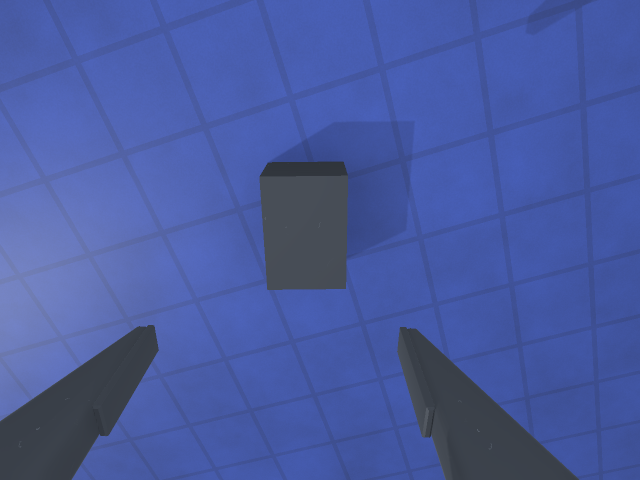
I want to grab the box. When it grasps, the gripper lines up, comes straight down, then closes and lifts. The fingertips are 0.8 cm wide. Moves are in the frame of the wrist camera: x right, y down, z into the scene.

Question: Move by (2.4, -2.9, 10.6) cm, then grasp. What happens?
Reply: A finger hits the box on the way in.

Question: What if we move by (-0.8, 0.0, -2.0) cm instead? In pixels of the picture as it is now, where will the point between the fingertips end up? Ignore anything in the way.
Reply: (230, 360)

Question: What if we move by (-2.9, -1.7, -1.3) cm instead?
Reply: (151, 281)

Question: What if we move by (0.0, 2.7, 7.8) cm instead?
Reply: (295, 353)

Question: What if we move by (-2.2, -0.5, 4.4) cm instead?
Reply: (232, 297)

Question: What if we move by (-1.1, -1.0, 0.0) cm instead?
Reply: (239, 300)

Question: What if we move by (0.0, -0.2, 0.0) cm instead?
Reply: (278, 329)

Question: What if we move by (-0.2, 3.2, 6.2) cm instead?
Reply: (287, 377)

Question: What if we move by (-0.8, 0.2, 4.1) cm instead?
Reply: (269, 316)
